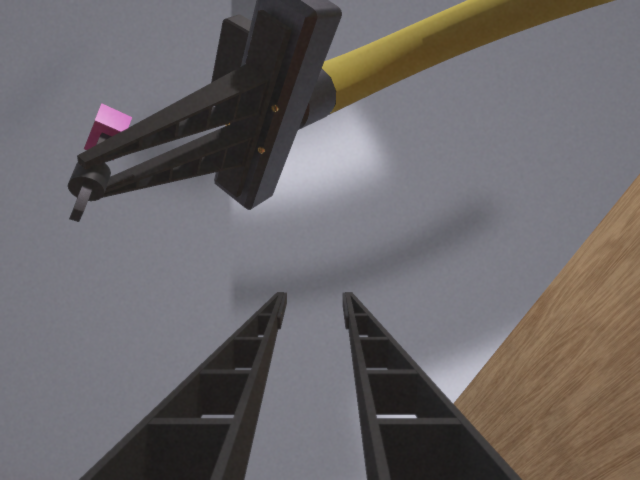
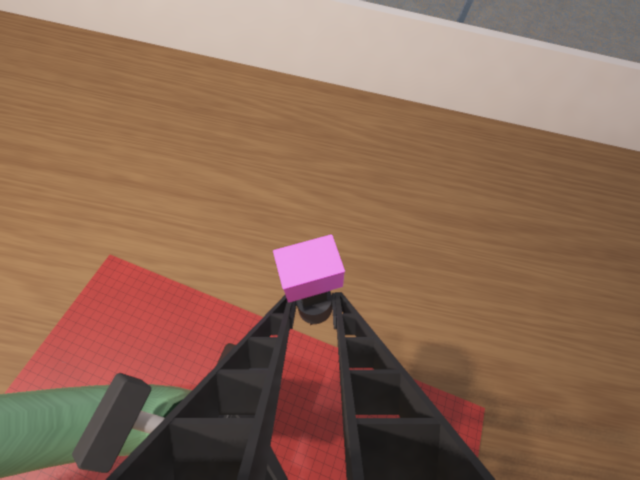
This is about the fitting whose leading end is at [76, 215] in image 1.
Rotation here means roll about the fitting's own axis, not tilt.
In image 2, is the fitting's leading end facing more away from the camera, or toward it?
away
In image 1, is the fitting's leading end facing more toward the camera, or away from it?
toward
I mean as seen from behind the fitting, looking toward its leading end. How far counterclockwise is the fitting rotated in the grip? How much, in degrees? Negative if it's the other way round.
16
